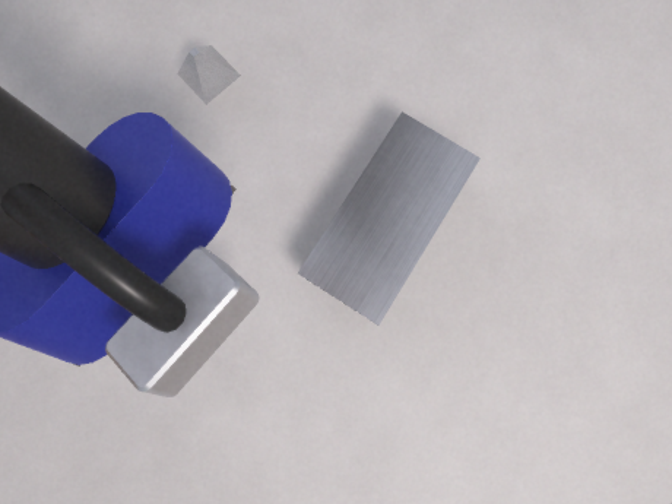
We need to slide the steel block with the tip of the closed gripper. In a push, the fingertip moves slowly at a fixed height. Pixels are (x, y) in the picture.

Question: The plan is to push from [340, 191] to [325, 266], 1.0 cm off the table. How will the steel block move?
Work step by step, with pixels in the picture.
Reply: In the picture, it goes mostly down.
The center of mass is at [389, 221].
The push's line passes left of the center of mass.
Pushing down, left of the center of mass, turns it counterclockwise.
Answer: It slides, and turns counterclockwise by about 10° (seen from above).
